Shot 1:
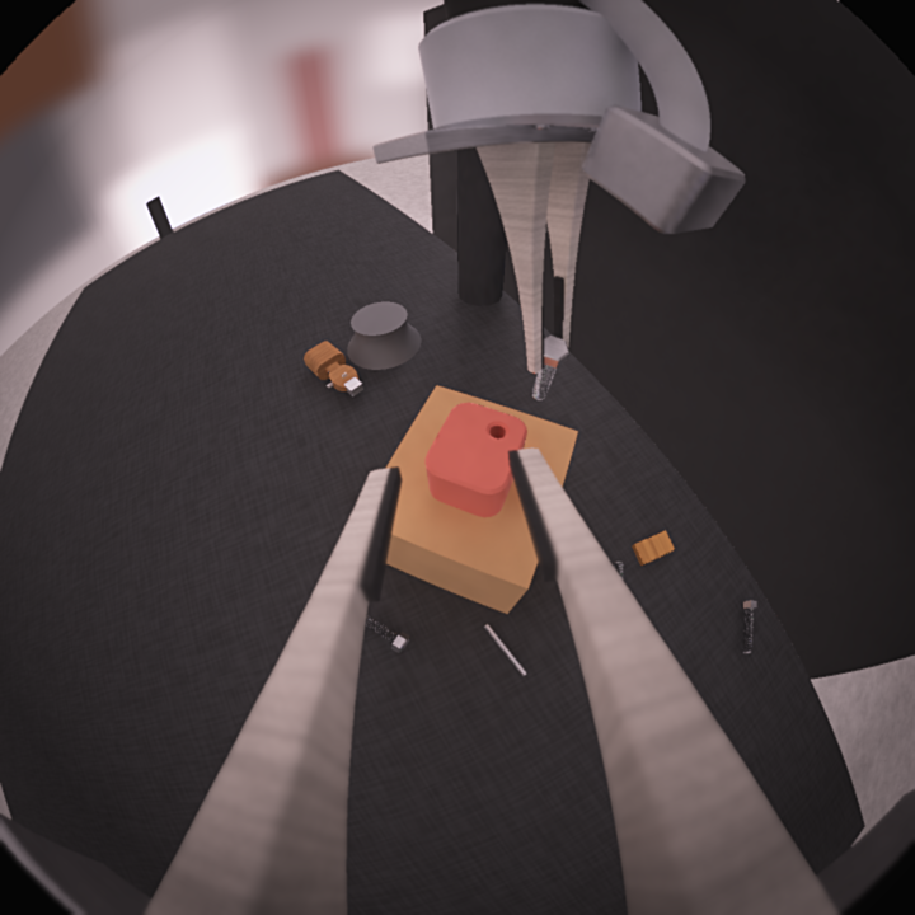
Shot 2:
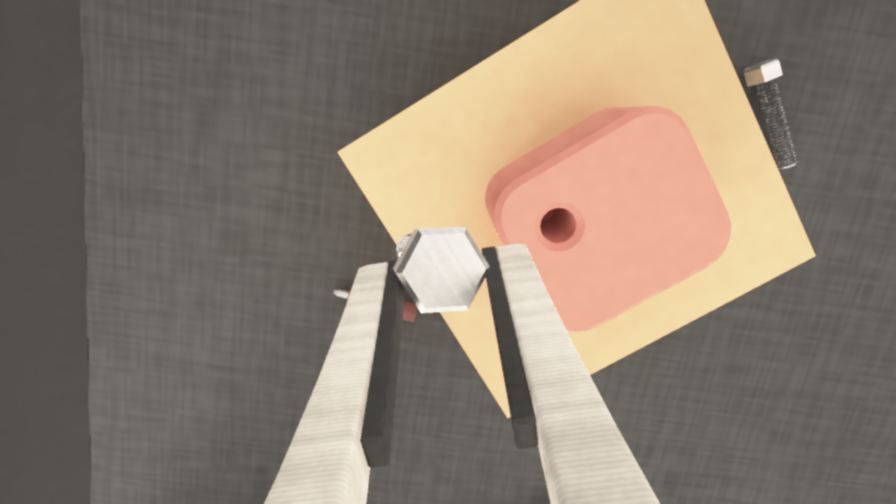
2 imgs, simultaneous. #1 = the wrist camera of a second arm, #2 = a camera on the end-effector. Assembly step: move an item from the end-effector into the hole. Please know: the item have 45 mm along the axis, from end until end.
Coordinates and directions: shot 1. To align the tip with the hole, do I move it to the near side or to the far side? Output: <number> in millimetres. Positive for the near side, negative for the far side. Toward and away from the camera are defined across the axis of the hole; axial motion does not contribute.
29.3
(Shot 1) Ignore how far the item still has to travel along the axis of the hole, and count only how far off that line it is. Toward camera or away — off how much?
29.3 mm away from the camera.
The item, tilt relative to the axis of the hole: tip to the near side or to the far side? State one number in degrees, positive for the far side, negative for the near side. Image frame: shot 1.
14
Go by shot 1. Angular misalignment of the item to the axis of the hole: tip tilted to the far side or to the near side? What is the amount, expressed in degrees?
far side, 14°
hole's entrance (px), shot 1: [497, 430]
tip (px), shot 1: [538, 393]
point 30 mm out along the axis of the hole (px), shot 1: [503, 389]
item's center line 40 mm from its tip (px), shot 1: [552, 352]
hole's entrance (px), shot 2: [559, 227]
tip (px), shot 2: [413, 250]
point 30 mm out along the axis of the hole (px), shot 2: [595, 261]
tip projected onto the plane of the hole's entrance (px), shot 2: [413, 249]
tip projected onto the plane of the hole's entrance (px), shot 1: [538, 395]
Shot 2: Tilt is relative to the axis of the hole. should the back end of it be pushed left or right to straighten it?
left
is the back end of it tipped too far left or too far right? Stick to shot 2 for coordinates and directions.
right
